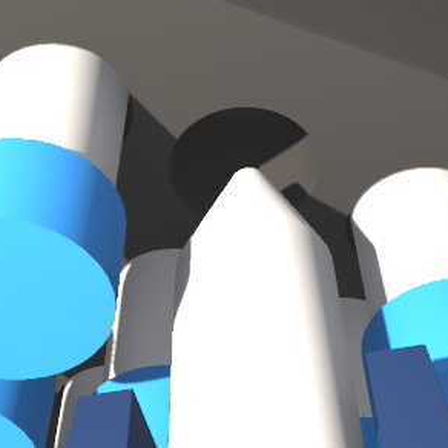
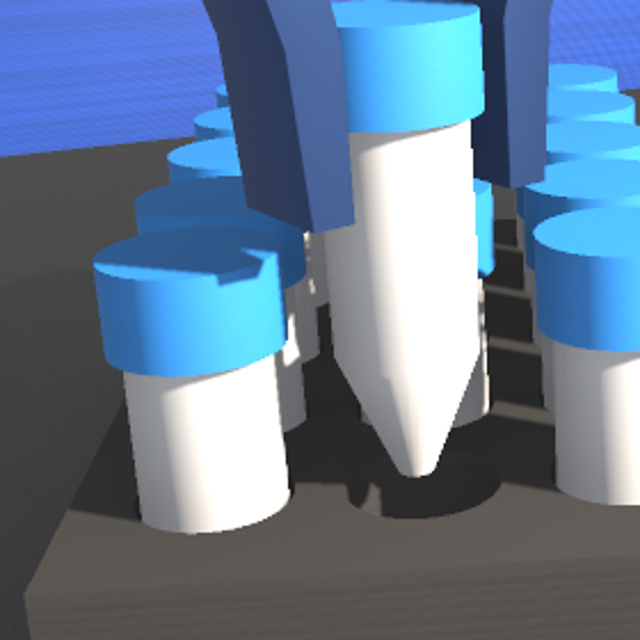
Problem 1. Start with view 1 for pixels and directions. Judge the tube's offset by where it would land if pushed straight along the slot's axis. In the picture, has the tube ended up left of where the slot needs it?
No

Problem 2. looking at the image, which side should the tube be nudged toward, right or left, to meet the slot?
left

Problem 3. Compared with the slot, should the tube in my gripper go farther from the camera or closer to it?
It should go closer to the camera.

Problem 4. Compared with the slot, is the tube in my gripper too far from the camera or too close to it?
It's too far from the camera.

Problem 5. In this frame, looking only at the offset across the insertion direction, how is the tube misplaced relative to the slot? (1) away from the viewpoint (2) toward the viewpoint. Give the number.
1
